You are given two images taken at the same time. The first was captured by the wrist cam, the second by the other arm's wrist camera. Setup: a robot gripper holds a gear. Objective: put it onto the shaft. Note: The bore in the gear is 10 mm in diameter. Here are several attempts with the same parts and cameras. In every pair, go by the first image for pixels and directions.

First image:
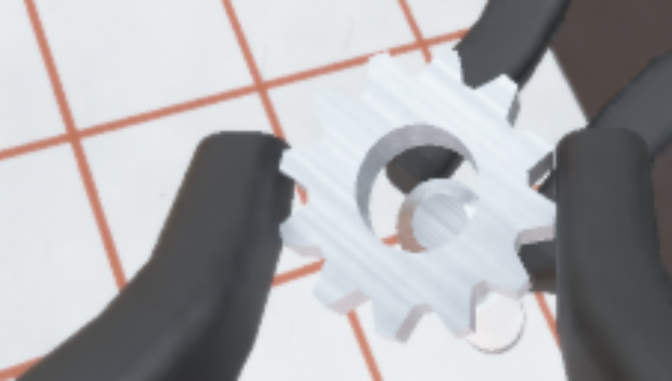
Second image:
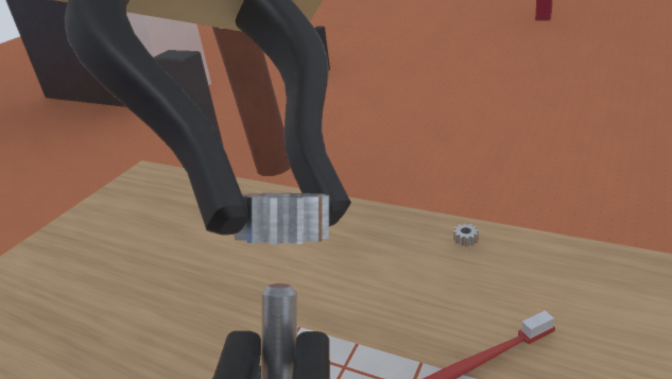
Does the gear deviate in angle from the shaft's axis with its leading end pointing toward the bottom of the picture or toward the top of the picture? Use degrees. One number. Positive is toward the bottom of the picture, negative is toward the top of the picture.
0.0

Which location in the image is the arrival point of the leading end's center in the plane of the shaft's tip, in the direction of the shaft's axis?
(436, 220)

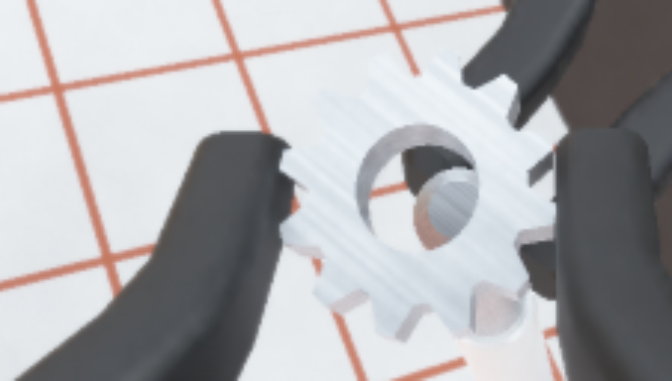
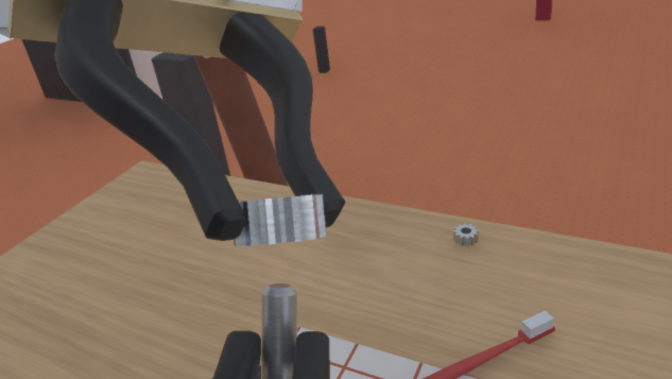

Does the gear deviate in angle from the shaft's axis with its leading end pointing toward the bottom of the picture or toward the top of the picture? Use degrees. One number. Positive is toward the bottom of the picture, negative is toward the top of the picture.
-6.9

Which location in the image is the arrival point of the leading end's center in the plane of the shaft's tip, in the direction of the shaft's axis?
(439, 233)

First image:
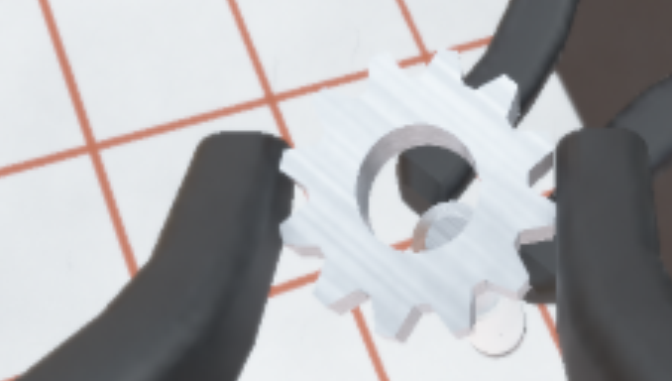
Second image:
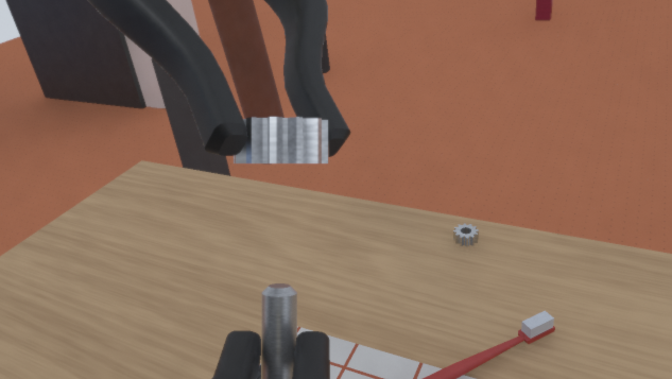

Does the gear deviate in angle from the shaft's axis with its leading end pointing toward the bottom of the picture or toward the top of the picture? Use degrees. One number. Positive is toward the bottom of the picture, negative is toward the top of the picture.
0.0

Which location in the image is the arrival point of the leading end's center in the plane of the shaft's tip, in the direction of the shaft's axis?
(447, 242)

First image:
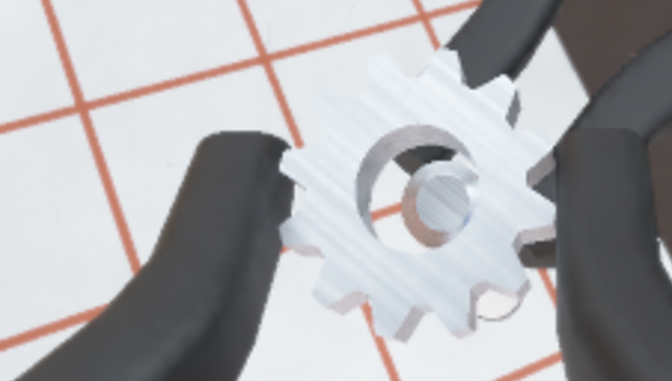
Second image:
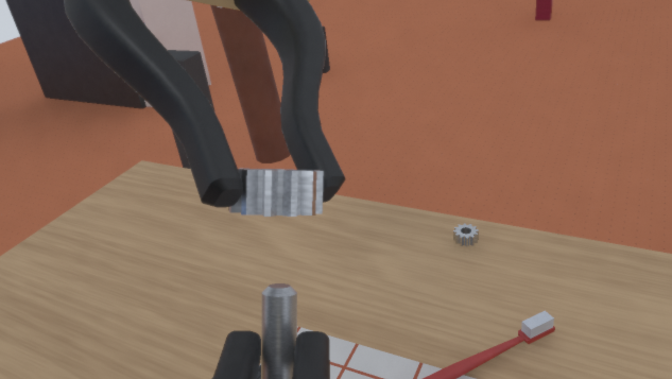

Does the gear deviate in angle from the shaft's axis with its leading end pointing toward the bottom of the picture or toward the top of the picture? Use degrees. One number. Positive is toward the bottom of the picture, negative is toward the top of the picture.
1.0

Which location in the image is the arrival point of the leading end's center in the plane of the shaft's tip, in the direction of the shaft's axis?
(442, 223)
